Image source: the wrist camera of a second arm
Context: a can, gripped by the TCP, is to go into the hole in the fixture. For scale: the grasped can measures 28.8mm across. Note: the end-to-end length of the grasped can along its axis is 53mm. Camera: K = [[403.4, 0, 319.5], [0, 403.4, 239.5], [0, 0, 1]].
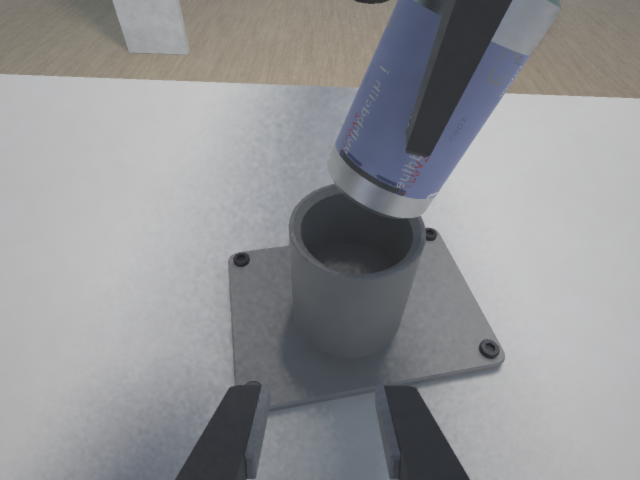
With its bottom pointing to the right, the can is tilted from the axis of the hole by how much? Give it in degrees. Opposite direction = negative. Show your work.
Bottom at [374, 188]
10 mm back along its center line: [392, 156]
If it were straight, that would be at [379, 156]
The difference has a component of 12.8 px to the right
At about 4.06 px/mm, that's 12.8 / 4.06 = 3.2 mm
Its back end leans asin(3.2 / 10) = 19° that way, so its bottom points to the left
=> -19
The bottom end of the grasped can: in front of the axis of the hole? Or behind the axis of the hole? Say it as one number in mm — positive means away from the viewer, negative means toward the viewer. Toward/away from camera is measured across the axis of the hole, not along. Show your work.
Bottom at [374, 188], hole at [357, 224]
Gap along the axis ≈ 13.5 mm
Pushed straight in, it lands at [369, 224]
Its miss has a component of 2.2 px away from the viewer
Scale that way ≈ 2.43 px/mm
Offset = 2.2 / 2.43 = 0.9 mm
=> 0.9
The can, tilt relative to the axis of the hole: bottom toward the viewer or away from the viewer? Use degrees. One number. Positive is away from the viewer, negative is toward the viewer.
-11
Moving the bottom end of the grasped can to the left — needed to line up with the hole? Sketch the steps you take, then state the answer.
Bottom at [374, 188], hole at [357, 224]
Gap along the axis ≈ 13.5 mm
Pushed straight in, it lands at [369, 224]
Its miss has a component of 11.7 px to the right
Scale that way ≈ 3.48 px/mm
Offset = 11.7 / 3.48 = 3.4 mm
=> yes
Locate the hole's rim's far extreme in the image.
[362, 188]
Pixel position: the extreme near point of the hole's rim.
[350, 268]
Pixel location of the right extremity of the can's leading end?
[416, 206]
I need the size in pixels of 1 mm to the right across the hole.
3.5
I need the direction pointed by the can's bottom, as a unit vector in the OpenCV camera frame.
[-0.36, 0.72, 0.59]
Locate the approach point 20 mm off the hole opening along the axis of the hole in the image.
[364, 168]
